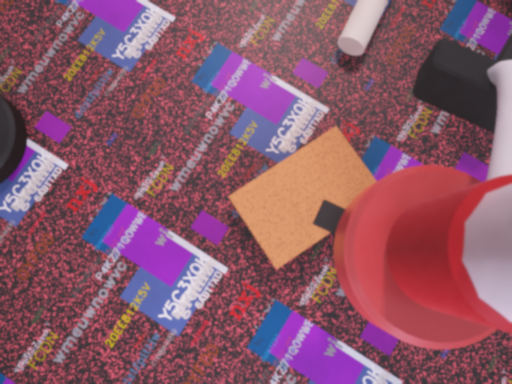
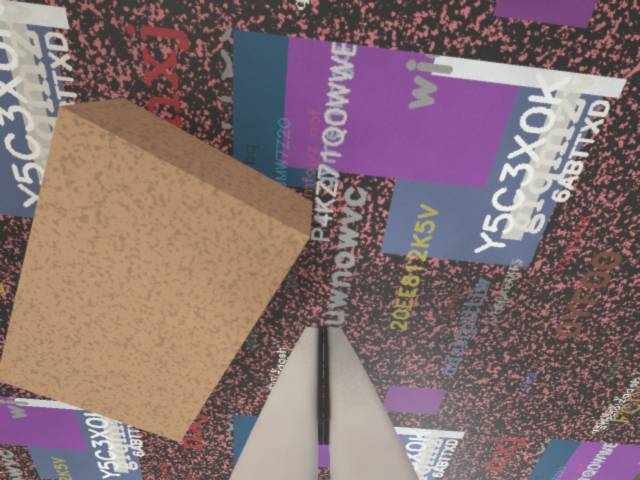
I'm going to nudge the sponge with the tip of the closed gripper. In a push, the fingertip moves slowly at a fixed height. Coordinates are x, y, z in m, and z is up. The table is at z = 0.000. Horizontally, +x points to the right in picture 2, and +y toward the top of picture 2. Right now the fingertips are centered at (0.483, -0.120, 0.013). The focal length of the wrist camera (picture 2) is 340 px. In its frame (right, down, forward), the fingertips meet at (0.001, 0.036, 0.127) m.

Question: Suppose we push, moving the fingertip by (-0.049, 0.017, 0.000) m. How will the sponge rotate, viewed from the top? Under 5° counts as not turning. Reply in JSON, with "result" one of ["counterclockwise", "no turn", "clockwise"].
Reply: {"result": "no turn"}

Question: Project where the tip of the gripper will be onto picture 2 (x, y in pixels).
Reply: (184, 297)

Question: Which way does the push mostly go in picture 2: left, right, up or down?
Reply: left

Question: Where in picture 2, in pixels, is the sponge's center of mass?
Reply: (155, 290)
